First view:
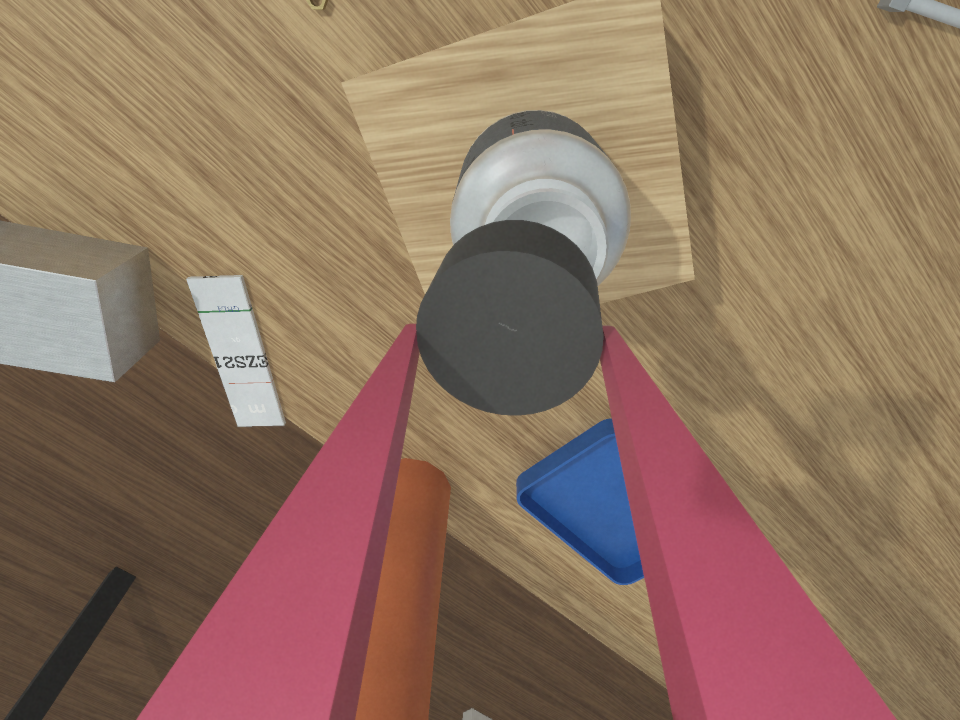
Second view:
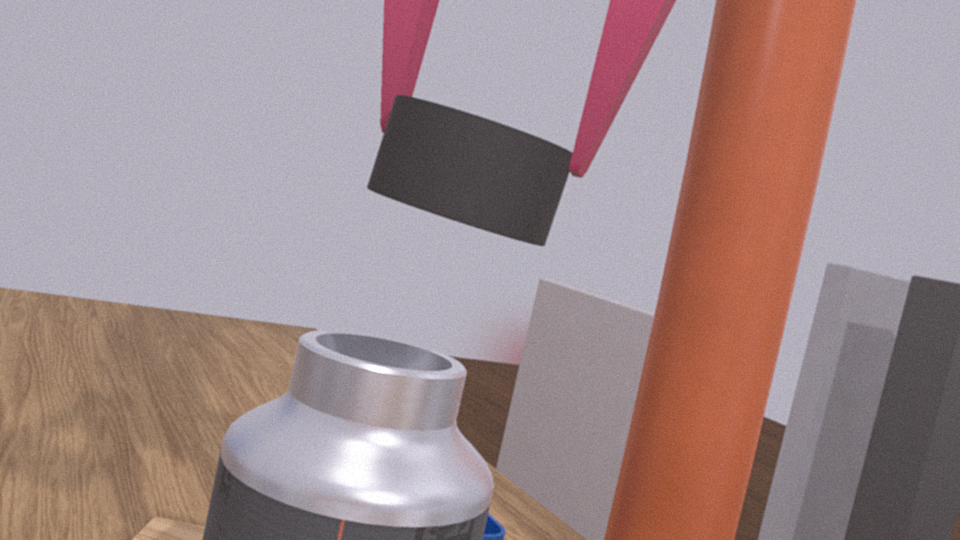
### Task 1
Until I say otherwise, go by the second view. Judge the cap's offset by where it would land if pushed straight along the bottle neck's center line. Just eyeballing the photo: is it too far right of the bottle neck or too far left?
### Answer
It's too far right.
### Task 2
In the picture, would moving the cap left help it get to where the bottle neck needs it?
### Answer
Yes
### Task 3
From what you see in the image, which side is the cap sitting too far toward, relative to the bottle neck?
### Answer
The right
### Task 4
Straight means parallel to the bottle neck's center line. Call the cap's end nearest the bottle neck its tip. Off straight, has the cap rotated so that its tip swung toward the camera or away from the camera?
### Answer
Away from the camera
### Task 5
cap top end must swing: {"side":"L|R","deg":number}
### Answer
{"side":"L","deg":6}
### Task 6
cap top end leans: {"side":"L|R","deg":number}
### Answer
{"side":"R","deg":6}
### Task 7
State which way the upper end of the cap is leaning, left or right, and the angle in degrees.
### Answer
Right, 6 degrees
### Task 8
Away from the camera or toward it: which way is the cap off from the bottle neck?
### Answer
toward
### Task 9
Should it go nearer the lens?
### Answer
No
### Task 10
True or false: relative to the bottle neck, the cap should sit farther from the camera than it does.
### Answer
True
